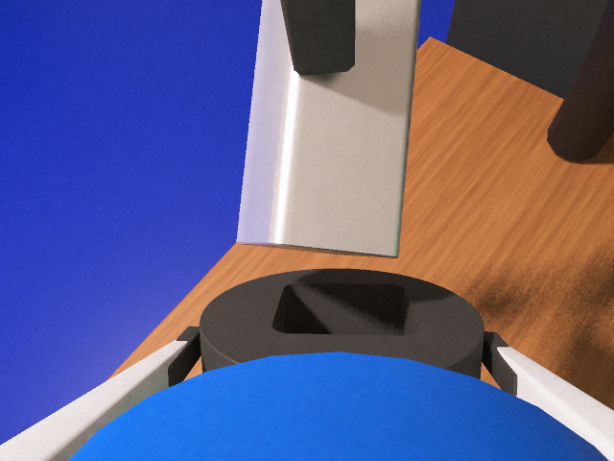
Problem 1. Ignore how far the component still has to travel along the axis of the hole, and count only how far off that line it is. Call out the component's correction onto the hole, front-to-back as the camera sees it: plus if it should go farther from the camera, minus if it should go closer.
+2.0 mm
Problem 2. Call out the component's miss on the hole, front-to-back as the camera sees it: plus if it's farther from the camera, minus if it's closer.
-2.0 mm
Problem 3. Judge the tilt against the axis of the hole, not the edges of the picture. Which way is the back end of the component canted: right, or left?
It's canted right.
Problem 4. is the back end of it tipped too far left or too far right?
right
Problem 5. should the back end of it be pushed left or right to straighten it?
left
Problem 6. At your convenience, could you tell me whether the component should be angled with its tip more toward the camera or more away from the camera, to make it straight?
Away
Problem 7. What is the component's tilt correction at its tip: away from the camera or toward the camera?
The tip needs 17° away from the camera.
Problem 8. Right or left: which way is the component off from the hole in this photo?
It's off to the left.
